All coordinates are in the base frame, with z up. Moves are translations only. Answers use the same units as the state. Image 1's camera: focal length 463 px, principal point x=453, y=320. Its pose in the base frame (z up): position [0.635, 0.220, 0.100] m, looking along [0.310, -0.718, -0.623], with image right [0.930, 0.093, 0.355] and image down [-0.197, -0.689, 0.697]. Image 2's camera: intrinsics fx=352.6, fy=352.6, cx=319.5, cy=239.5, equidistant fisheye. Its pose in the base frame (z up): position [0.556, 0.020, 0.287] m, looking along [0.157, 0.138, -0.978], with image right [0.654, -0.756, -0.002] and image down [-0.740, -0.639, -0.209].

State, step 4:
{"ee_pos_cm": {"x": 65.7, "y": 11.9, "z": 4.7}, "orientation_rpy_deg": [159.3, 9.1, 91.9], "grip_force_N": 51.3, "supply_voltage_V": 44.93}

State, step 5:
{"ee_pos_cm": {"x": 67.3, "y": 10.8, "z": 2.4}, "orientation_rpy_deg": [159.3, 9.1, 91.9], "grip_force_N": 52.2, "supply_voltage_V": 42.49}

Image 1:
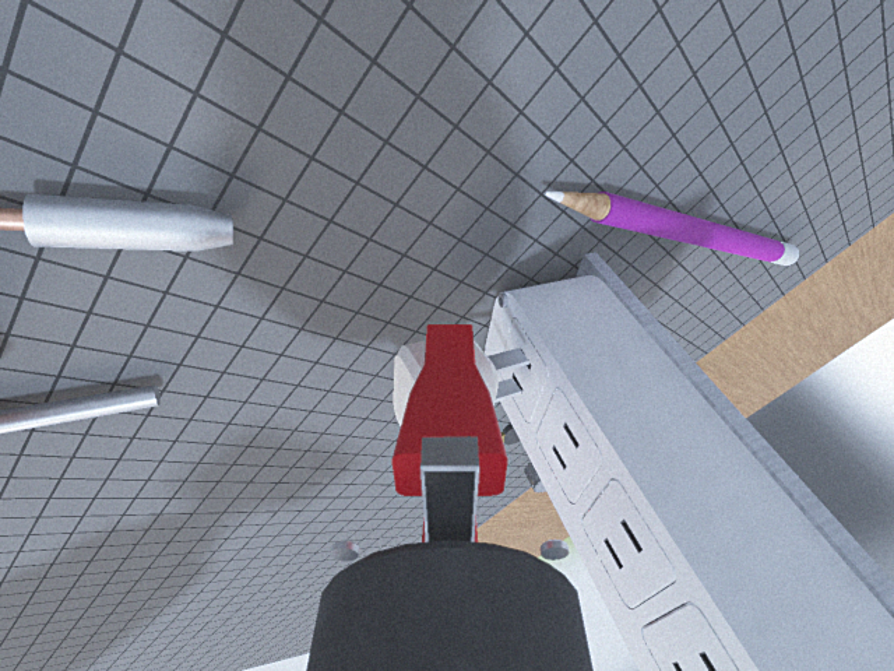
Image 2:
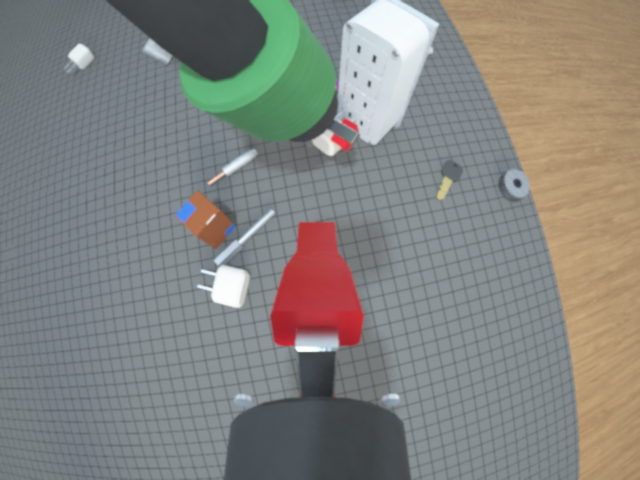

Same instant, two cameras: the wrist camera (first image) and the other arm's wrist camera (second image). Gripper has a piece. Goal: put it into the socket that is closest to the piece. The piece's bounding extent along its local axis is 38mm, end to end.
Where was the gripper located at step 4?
{"x": 65.7, "y": 11.9, "z": 4.7}
